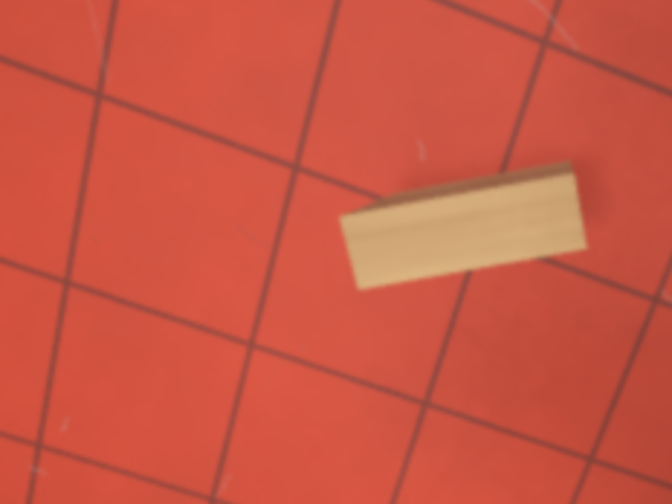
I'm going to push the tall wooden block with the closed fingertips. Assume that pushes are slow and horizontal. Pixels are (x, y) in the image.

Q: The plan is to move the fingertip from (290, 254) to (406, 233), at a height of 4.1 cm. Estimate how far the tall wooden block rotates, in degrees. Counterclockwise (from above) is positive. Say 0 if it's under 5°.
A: 0

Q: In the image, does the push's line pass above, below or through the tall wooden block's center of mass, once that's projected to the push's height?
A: Through it

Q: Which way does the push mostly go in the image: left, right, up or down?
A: right
